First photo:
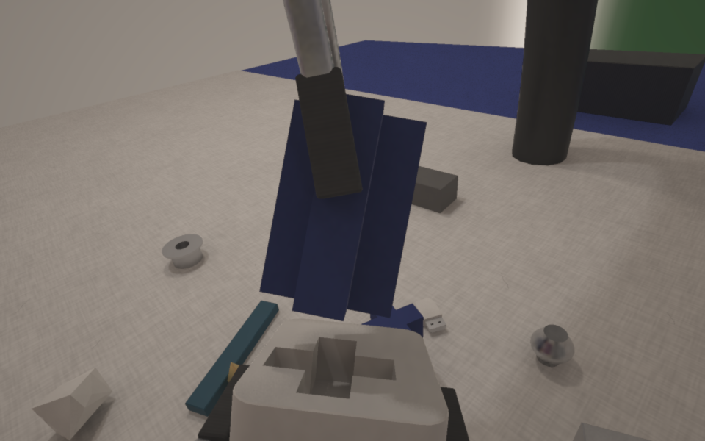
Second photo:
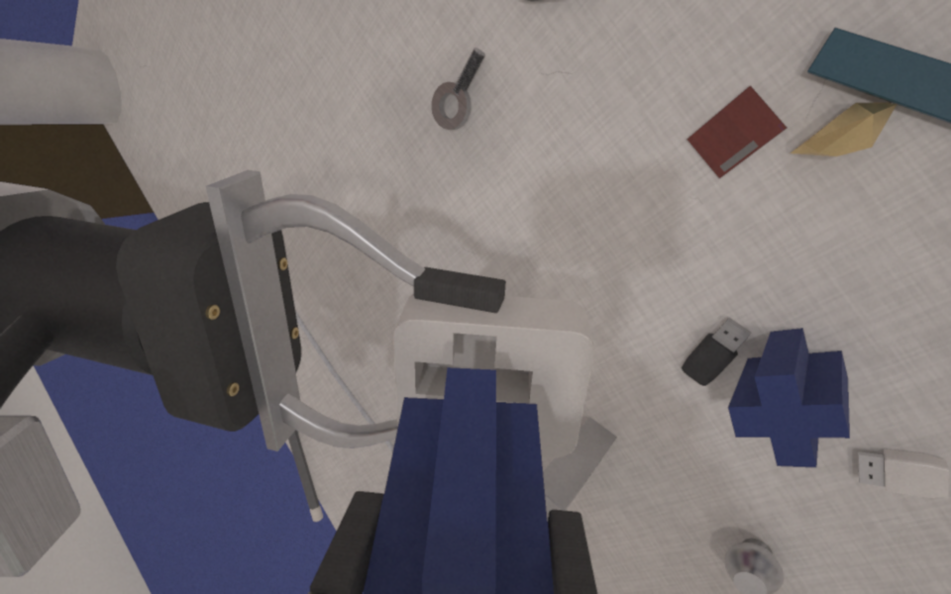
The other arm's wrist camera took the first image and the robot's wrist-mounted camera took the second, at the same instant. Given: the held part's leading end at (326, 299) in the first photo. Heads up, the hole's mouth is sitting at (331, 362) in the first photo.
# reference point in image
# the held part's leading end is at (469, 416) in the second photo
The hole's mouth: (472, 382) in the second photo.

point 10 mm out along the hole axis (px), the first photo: (334, 329)
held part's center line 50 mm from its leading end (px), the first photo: (357, 135)
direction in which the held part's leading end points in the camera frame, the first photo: [-0.18, 0.98, 0.01]
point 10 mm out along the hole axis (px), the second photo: (469, 403)
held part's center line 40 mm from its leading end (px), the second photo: (461, 553)
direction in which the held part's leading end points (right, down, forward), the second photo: [0.04, -0.58, 0.82]
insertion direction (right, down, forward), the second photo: [0.08, -0.49, 0.87]
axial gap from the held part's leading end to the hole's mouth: 19 mm
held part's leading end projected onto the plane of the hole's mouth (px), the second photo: (475, 375)
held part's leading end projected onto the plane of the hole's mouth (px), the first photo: (321, 360)
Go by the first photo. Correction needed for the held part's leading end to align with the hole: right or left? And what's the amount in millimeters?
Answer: right, 3 mm
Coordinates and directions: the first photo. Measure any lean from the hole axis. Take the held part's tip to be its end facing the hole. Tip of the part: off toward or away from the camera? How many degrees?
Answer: Toward, 2°
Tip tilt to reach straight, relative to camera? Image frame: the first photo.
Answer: 2° away from the camera.
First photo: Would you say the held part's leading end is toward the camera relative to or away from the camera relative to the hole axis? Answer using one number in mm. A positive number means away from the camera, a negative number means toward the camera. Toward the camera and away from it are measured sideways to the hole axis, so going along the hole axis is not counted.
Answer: +1
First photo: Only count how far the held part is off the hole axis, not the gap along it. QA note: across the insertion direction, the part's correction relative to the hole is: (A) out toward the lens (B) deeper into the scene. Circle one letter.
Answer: A
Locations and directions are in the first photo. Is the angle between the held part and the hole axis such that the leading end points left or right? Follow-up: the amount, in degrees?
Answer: left, 6 degrees
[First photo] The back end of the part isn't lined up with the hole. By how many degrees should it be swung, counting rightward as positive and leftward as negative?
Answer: -6°
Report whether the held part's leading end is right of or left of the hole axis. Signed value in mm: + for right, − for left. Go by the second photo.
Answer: 0
